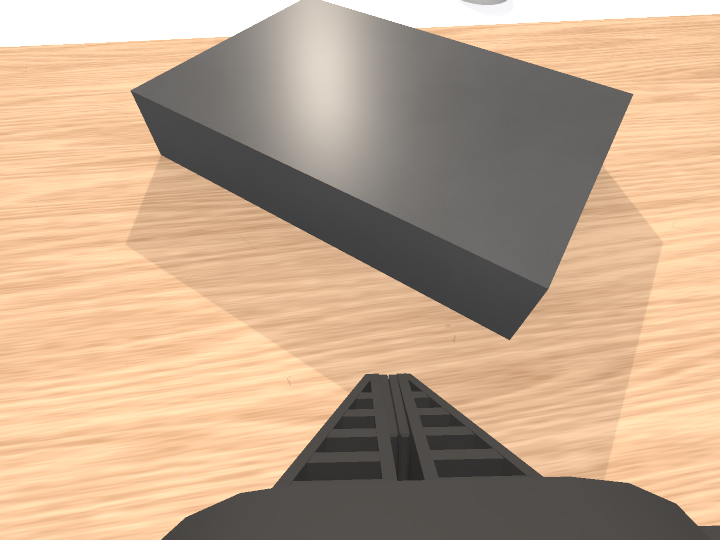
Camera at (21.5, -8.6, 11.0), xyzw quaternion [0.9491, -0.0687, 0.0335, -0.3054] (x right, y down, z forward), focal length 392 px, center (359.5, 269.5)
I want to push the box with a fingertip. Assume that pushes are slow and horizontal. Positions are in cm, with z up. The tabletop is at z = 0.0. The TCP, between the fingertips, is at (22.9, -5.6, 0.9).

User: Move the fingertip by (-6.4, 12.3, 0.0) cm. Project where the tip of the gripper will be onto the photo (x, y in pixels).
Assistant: (182, 129)

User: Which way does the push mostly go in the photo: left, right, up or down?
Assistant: up

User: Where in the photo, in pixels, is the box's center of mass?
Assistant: (384, 126)

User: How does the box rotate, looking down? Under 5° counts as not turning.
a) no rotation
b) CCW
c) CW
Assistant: c

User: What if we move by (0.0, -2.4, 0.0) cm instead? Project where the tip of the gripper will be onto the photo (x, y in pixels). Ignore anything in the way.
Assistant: (408, 505)

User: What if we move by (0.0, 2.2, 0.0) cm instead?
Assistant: (373, 322)
